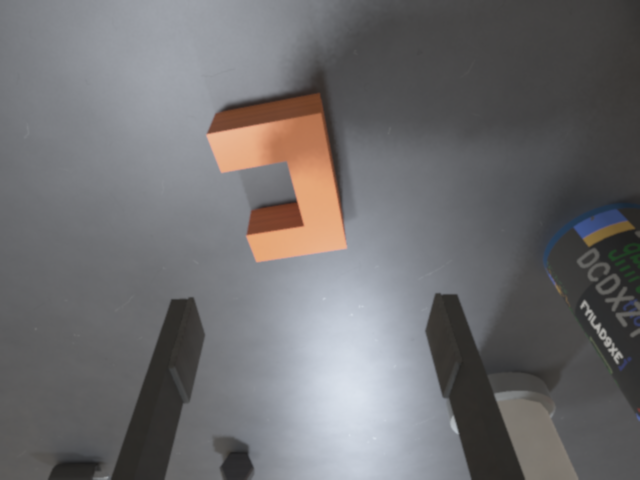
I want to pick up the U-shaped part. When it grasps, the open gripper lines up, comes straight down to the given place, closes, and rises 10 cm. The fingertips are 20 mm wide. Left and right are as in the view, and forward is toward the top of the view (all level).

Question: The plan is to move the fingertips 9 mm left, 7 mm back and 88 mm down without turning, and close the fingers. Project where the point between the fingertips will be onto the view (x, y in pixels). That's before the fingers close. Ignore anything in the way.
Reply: (295, 187)

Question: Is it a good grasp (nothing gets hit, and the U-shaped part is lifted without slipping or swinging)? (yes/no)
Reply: yes

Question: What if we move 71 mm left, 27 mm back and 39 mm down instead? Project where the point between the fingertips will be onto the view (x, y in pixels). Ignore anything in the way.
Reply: (155, 287)

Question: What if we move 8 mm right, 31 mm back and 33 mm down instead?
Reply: (331, 301)
